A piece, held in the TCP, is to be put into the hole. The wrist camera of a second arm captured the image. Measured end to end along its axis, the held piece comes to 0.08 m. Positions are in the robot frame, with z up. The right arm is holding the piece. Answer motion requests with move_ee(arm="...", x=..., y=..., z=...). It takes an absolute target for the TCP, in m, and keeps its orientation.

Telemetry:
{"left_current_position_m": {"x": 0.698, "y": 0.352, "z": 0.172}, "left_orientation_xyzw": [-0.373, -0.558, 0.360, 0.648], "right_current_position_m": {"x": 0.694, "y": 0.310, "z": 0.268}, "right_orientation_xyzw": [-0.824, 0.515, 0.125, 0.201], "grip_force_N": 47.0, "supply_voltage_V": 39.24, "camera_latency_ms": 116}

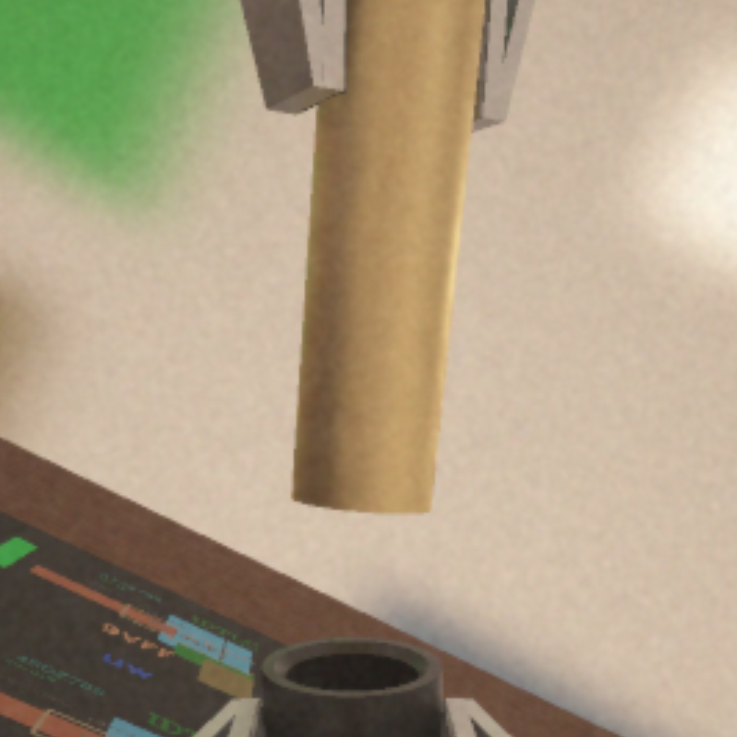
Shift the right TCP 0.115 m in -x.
move_ee(arm="right", x=0.579, y=0.310, z=0.268)
